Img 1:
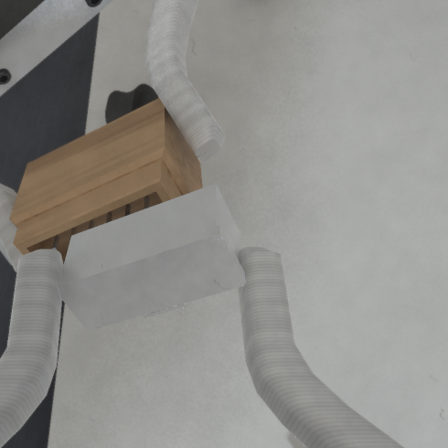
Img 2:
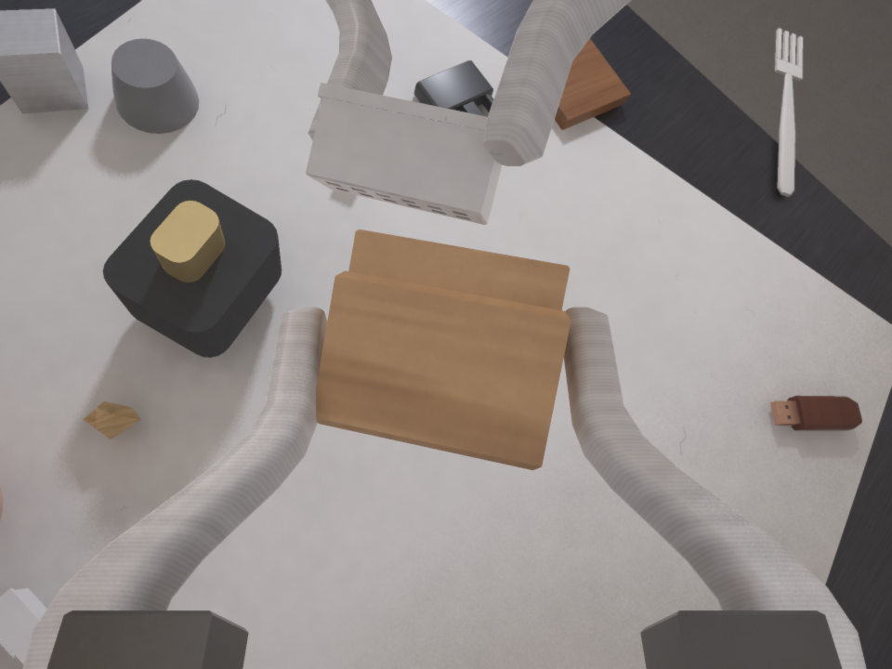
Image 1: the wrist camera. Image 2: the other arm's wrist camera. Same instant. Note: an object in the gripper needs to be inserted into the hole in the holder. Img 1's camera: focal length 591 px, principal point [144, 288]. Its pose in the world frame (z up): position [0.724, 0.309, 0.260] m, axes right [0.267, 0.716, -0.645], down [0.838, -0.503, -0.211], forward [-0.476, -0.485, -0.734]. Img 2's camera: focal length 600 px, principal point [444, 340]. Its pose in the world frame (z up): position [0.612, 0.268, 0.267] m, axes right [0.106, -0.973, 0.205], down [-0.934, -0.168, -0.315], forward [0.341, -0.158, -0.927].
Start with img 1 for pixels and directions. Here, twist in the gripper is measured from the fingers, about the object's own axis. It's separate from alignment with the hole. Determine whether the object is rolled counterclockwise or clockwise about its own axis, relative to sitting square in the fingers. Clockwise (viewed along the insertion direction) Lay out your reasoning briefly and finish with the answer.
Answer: Across its leading end, its midline runs from [86, 255] to [228, 206]
Square in the fingers, that would run from [76, 229] to [233, 235]
So it's rolled about 26° counterclockwise
=> counterclockwise
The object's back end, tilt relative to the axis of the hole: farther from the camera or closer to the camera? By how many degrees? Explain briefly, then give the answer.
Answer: Leading end at [154, 232]
10 mm back along its center line: [149, 269]
If it were straight, that would be at [153, 268]
The difference has a component of 1.5 px farther from the camera
At about 4.55 px/mm, that's 1.5 / 4.55 = 0.3 mm
Its back end leans asin(0.3 / 10) = 2° that way, so its leading end points closer to the camera
=> farther, 2°
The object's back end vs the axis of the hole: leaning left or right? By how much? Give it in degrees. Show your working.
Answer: Leading end at [154, 232]
10 mm back along its center line: [149, 269]
If it were straight, that would be at [153, 268]
The difference has a component of 3.2 px left
At about 5.98 px/mm, that's 3.2 / 5.98 = 0.5 mm
Its back end leans asin(0.5 / 10) = 3° that way, so its leading end points right
=> left, 3°
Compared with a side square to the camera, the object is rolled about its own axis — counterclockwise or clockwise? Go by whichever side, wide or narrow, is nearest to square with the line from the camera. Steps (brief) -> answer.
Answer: Across its leading end, its midline runs from [86, 255] to [228, 206]
Square to the camera, that would run from [75, 223] to [232, 241]
So it's rolled about 31° counterclockwise
=> counterclockwise
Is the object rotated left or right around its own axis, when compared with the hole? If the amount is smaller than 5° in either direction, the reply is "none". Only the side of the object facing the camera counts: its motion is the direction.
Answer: none
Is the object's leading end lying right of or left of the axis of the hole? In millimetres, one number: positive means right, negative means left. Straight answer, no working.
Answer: +9.2
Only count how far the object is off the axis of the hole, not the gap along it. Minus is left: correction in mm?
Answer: -9.2 mm
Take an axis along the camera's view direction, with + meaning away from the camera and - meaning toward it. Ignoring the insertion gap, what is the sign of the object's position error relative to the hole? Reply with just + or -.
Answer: -
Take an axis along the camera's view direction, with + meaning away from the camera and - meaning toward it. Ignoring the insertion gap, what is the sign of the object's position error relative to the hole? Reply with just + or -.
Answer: -
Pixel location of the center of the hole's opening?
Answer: [104, 242]
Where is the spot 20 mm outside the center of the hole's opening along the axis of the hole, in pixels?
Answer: [95, 314]
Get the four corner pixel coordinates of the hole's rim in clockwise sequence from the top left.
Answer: [26, 248], [156, 191], [183, 236], [58, 286]
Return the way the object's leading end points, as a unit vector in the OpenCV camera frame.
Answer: [0.08, -0.69, 0.71]
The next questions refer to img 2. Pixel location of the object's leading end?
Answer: [399, 201]
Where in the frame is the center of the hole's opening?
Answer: [466, 251]
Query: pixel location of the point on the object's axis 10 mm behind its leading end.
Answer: [413, 139]
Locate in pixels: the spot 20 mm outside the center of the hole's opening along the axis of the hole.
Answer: [489, 127]
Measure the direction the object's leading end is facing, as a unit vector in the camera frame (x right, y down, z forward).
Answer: [-0.24, 0.97, 0.08]
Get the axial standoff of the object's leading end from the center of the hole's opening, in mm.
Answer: 6.0 mm
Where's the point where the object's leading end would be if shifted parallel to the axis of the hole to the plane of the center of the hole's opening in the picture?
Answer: [392, 237]
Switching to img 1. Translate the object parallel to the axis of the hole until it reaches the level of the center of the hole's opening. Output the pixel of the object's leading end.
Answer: [154, 213]
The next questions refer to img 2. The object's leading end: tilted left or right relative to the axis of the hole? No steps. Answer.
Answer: left
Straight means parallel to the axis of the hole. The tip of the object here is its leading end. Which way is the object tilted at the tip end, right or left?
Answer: Left
